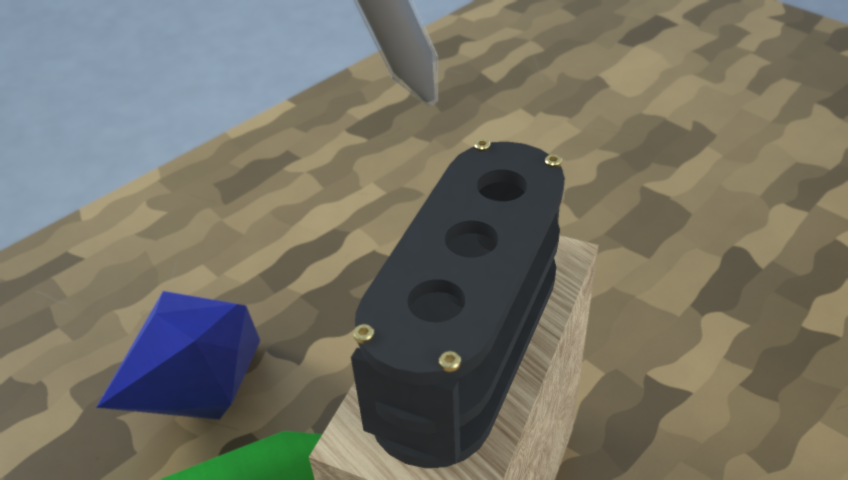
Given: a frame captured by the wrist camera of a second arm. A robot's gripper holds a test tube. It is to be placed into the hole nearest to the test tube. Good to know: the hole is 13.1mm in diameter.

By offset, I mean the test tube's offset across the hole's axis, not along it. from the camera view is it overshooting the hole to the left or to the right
to the right
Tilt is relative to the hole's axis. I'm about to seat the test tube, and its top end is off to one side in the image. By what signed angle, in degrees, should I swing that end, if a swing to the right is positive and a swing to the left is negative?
20°
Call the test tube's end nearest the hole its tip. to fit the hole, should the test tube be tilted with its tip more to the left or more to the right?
left
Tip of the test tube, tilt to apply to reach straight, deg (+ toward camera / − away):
-5°
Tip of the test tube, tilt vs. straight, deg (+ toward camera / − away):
5°
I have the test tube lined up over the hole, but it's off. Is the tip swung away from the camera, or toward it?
Toward the camera.
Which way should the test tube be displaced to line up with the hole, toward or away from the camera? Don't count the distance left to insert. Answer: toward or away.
toward
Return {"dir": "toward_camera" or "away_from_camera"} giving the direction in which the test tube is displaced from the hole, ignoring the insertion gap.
{"dir": "away_from_camera"}
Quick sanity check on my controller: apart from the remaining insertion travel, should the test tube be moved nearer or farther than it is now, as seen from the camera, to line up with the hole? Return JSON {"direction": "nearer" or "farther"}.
{"direction": "nearer"}
